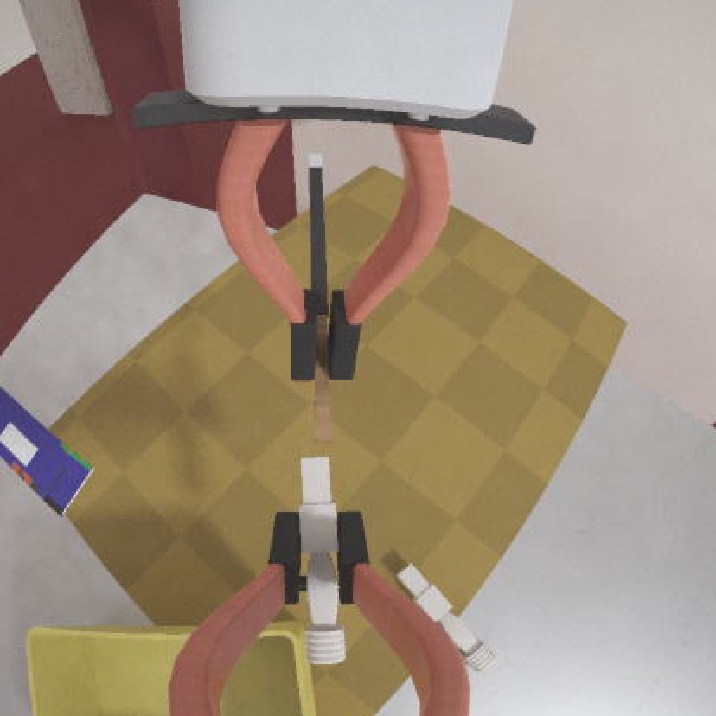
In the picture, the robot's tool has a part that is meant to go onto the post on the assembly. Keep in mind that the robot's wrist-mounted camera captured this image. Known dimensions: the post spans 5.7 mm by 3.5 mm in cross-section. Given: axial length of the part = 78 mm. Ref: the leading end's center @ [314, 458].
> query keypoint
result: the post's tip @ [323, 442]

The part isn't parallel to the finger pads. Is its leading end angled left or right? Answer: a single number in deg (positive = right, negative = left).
-3
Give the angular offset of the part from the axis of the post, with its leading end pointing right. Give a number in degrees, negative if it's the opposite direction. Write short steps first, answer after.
Leading end at [314, 458]
50 mm back along its center line: [322, 589]
If it were straight, that would be at [317, 590]
The difference has a component of 4.5 px right
At about 2.72 px/mm, that's 4.5 / 2.72 = 1.7 mm
Its rear end leans asin(1.7 / 50) = 2° that way, so its leading end points left
=> -2
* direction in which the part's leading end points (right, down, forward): [-0.06, -0.96, 0.29]
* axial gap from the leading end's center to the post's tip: 5.4 mm
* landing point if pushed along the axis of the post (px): [314, 444]
